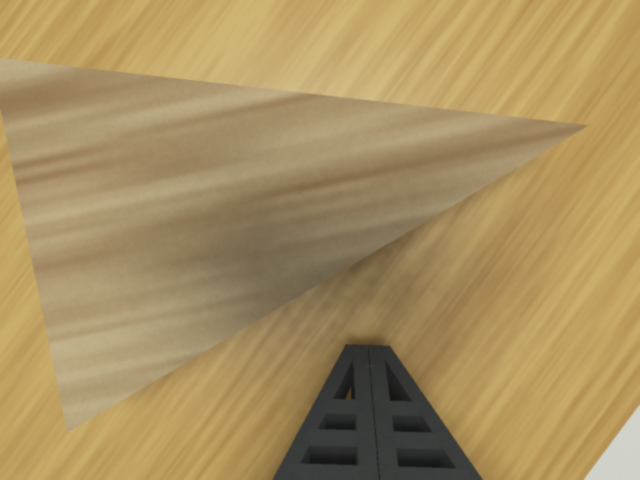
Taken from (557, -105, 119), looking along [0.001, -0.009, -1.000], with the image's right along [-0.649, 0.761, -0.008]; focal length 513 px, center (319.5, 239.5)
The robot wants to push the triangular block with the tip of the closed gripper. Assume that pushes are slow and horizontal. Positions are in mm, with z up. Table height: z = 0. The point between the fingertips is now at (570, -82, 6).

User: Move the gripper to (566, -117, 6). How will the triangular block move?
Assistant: It slides along with almost no turn.
